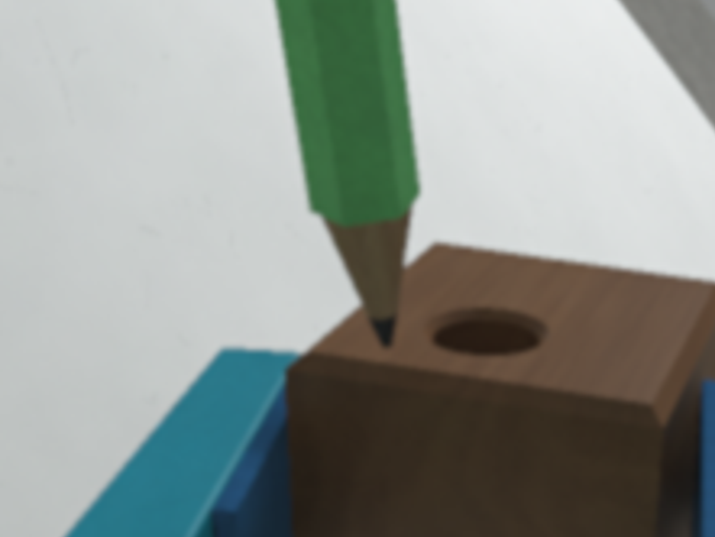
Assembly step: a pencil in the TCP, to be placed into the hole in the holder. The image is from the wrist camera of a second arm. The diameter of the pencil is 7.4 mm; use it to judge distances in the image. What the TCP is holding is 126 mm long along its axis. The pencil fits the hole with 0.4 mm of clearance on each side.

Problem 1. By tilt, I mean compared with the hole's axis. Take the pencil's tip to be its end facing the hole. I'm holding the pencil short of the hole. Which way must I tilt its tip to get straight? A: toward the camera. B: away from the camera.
A
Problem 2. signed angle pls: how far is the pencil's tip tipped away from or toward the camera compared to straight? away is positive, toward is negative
+7°
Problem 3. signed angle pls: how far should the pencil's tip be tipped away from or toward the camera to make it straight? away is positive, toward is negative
-7°
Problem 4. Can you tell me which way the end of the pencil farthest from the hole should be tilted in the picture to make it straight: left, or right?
Right
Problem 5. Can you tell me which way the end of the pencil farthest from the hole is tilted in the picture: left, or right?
Left
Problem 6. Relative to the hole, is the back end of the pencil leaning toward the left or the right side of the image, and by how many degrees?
Toward the left side, 7 degrees
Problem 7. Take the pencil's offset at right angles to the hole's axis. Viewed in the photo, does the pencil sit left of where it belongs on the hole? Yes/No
Yes
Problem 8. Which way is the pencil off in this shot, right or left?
It's off to the left.
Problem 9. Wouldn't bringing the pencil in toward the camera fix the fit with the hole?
No
